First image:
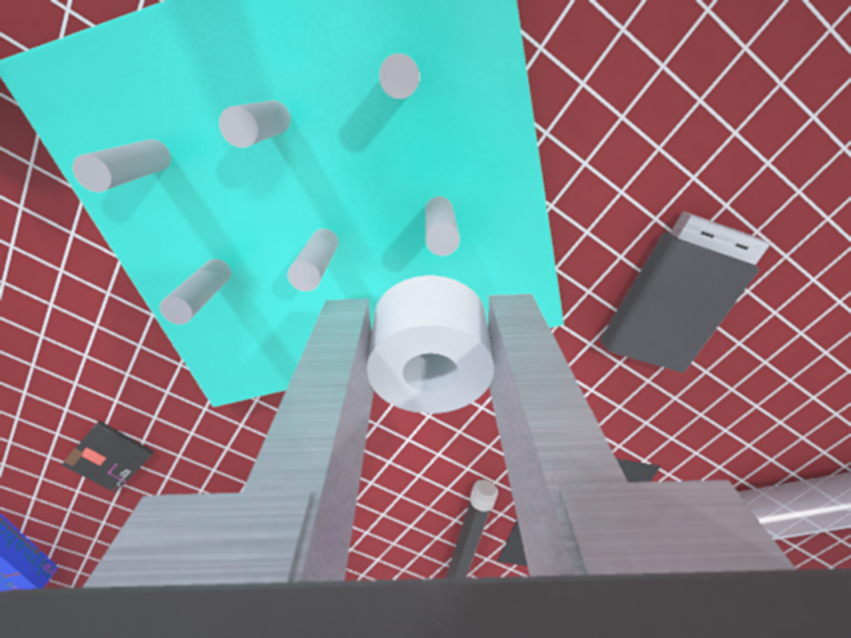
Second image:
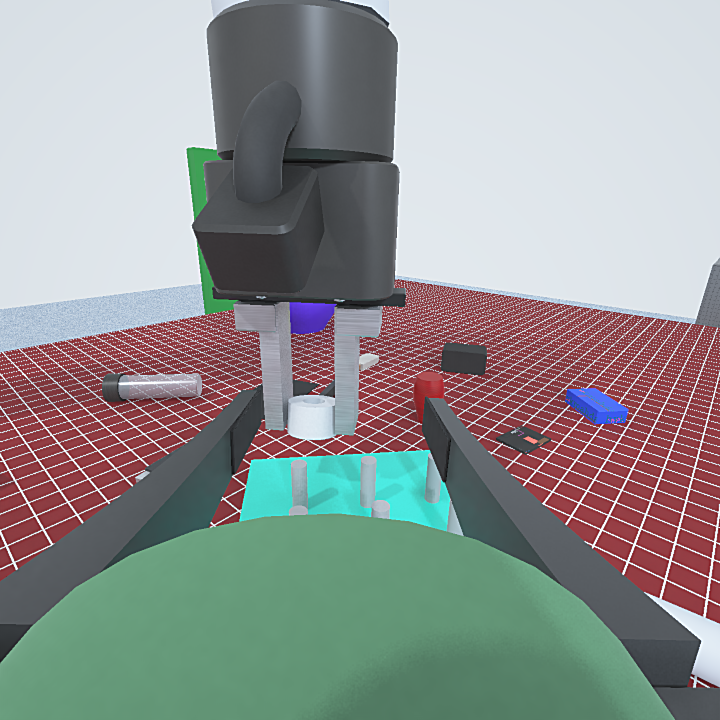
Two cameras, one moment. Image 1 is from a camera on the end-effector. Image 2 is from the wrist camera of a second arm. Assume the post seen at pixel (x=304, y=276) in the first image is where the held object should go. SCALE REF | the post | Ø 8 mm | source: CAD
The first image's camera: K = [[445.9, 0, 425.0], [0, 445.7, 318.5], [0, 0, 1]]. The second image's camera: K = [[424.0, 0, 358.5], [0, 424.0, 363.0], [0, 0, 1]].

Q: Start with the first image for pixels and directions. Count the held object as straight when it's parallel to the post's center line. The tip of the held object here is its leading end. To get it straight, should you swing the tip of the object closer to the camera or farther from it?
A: farther
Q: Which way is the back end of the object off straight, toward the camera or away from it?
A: Away from the camera, by 11°.
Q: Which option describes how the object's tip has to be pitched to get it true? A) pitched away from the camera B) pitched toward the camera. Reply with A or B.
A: A
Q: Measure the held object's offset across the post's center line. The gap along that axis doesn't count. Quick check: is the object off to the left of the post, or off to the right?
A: It's off to the right.
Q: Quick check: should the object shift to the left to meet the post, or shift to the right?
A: It should shift to the left.
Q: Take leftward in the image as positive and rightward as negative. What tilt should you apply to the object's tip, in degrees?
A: -3°
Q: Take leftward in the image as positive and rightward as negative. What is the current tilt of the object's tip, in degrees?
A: 3°
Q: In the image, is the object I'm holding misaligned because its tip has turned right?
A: No
